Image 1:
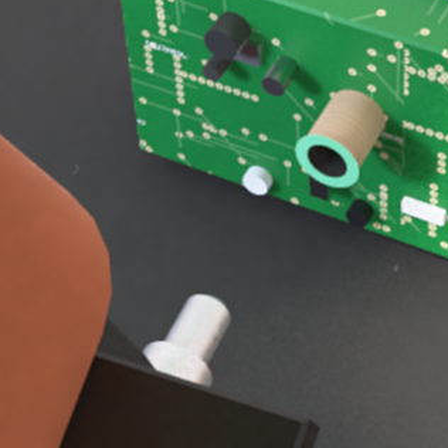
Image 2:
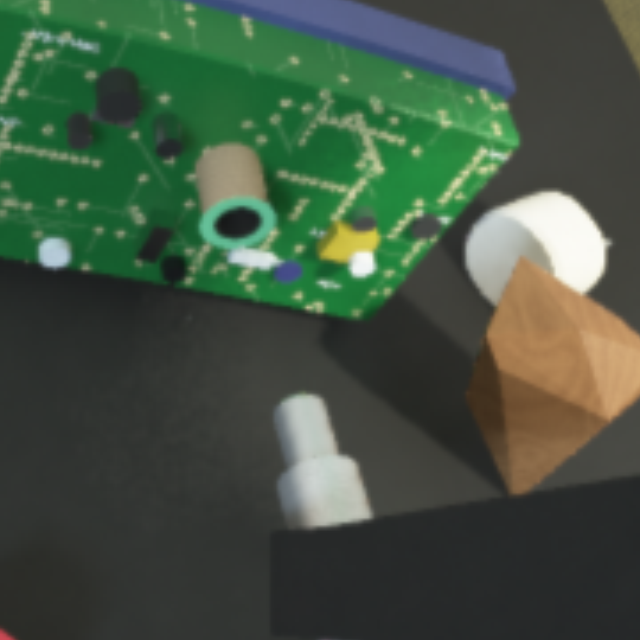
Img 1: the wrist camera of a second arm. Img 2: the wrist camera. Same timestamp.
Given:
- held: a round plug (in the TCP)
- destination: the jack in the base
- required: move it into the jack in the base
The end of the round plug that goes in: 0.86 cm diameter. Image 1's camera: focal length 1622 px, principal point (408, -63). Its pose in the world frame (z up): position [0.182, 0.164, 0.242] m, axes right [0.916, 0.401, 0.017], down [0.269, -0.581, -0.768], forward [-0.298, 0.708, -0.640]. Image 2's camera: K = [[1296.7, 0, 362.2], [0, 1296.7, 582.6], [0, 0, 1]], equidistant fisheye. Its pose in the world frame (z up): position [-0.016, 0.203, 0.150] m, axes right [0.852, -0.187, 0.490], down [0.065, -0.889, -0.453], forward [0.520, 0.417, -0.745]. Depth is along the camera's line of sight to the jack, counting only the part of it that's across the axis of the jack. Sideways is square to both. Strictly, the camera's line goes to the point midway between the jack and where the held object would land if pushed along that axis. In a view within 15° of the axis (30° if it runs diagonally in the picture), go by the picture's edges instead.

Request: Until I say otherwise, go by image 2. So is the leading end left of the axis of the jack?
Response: no

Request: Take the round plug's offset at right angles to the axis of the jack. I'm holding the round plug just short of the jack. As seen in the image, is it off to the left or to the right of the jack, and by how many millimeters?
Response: To the right, 4.2 mm

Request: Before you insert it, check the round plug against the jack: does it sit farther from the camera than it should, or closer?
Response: Closer

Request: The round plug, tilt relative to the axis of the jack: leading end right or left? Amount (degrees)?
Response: left, 4 degrees

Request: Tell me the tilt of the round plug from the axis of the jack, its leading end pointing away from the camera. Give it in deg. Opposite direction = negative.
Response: -2

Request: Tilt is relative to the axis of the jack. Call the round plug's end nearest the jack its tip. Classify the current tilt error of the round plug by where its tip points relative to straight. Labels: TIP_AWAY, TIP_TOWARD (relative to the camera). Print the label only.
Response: TIP_TOWARD
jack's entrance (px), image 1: (327, 161)
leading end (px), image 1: (211, 306)
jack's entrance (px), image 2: (237, 223)
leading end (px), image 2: (296, 404)
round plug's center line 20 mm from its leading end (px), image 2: (326, 511)
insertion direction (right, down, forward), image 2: [-0.19, -0.89, 0.42]
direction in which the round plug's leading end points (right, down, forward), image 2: [-0.25, -0.89, 0.38]
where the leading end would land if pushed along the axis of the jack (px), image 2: (255, 194)
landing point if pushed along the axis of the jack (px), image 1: (325, 132)

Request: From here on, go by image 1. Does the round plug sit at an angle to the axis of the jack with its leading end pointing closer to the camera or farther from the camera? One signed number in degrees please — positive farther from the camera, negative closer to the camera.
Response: 2
